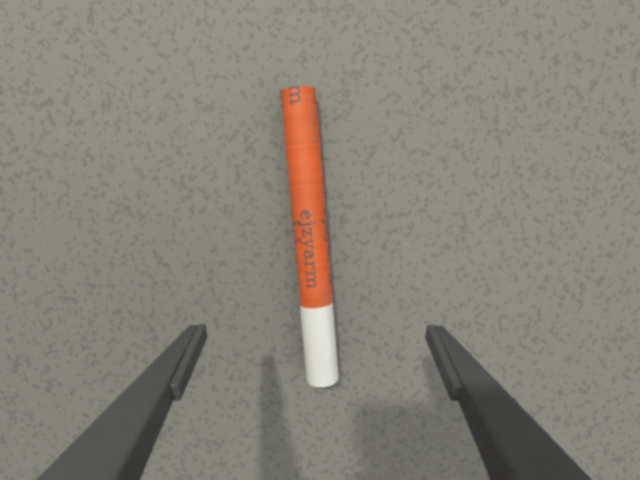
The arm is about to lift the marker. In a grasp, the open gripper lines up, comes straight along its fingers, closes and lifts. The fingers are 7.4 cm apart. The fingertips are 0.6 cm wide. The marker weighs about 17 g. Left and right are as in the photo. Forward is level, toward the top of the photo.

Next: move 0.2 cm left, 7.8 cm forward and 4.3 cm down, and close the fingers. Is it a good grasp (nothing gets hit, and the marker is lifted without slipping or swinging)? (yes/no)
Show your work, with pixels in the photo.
Open fingertips: [223, 113] and [399, 115]
Their height above the table: 2.2 cm
Way in: clear.
Between the pads: nothing. They close 0.5 cm short of it.
Answer: no

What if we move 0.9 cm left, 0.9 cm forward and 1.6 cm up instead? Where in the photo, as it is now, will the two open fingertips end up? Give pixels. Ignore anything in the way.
[159, 321] and [413, 322]

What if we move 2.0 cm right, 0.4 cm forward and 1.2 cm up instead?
[261, 332] and [502, 333]

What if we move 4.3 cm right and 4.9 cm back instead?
[333, 460] and [538, 460]

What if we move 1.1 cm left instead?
[175, 330] and [393, 331]

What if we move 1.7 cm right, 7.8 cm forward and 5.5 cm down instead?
[272, 118] and [435, 120]

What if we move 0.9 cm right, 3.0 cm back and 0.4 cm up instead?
[234, 418] and [451, 418]

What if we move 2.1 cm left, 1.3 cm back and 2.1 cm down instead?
[170, 341] and [356, 342]

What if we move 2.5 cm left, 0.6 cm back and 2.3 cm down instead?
[162, 322] and [346, 323]
